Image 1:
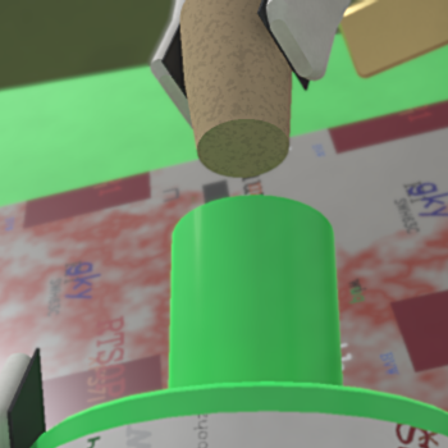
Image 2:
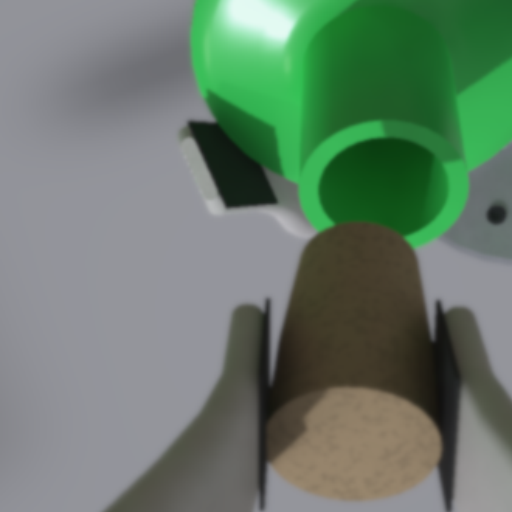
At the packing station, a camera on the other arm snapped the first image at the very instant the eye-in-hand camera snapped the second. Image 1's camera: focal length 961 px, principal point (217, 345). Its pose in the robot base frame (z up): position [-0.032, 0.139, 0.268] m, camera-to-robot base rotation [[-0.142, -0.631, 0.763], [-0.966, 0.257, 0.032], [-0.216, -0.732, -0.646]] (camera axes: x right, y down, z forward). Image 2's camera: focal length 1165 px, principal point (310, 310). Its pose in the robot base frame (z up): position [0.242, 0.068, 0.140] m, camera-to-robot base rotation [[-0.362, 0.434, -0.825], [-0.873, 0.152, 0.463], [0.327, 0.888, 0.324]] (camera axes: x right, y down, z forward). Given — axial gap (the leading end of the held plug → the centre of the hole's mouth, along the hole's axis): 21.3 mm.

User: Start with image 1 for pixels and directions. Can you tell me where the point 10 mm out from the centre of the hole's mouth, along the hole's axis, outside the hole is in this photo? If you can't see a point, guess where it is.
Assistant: (251, 185)

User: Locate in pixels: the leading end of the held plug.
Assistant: (243, 149)

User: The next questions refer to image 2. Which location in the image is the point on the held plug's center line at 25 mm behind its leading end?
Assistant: (353, 413)

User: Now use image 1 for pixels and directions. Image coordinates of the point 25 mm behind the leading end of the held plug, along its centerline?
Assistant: (236, 38)

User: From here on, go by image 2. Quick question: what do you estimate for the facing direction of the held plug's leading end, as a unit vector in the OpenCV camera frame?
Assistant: [0.06, -0.70, 0.71]

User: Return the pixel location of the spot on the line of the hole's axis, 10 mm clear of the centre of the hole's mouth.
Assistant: (386, 235)

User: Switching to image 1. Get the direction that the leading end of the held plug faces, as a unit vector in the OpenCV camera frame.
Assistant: [0.04, 0.89, -0.45]

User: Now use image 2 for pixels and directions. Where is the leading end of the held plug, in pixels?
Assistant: (358, 267)

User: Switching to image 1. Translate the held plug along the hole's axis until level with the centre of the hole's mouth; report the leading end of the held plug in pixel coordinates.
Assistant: (244, 259)

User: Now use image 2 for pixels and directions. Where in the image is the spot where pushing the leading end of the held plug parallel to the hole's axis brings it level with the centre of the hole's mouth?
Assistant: (355, 167)

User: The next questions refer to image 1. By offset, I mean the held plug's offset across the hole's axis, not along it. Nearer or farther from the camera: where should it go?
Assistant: nearer

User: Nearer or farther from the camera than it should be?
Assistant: farther

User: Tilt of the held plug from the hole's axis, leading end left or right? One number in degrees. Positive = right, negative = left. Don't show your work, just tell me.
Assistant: 2

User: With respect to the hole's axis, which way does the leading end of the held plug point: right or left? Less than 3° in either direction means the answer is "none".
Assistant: none

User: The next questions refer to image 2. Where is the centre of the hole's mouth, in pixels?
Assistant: (383, 190)

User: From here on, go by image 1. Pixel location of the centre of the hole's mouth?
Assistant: (252, 240)
